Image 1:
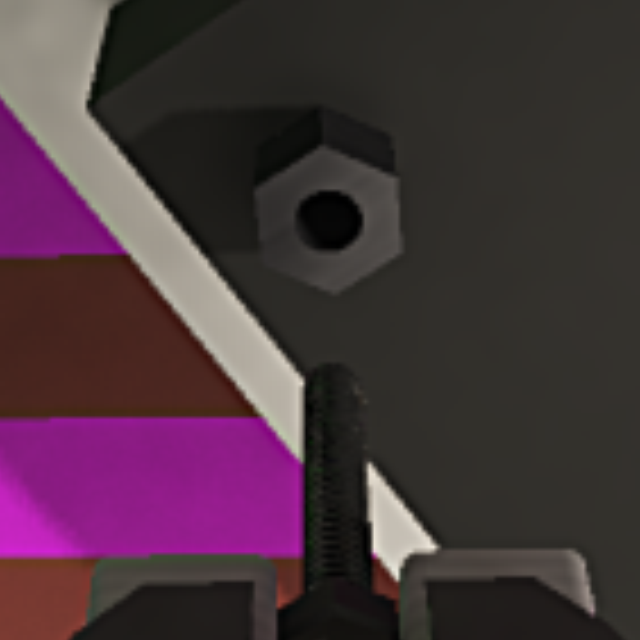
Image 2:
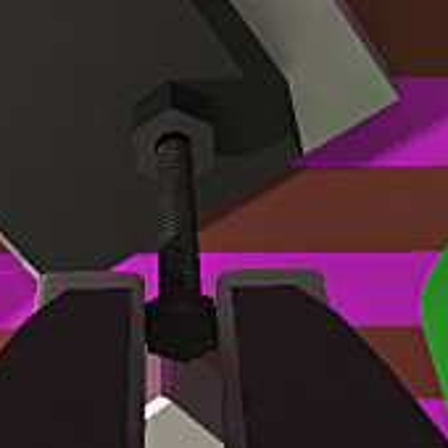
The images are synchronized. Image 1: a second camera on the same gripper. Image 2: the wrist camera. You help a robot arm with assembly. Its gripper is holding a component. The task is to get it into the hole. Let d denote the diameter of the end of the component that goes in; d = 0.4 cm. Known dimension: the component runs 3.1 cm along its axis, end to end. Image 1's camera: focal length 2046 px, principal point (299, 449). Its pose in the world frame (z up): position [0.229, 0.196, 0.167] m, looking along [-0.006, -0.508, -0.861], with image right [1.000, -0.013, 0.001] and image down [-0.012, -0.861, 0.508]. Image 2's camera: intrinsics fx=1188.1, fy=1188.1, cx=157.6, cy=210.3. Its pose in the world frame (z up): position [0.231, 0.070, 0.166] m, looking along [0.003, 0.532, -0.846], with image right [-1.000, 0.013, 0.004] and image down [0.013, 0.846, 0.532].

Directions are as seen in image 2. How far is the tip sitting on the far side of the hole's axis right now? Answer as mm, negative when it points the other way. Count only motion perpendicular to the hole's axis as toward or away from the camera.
-6.1
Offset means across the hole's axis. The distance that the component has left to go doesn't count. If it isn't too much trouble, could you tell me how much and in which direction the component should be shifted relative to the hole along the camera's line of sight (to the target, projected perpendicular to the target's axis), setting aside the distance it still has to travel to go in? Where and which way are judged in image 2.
6.1 mm away from the camera
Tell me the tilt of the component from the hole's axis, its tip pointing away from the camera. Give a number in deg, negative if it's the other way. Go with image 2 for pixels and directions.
-2
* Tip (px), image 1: (332, 388)
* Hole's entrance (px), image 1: (328, 221)
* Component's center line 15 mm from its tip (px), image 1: (336, 508)
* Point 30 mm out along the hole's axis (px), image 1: (336, 447)
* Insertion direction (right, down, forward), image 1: [0.00, -0.51, 0.86]
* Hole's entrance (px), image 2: (174, 148)
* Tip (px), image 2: (175, 154)
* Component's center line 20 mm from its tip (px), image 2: (179, 264)
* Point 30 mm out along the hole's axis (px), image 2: (178, 297)
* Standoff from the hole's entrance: 12.3 mm
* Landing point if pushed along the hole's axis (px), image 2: (173, 102)
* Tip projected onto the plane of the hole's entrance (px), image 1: (330, 302)
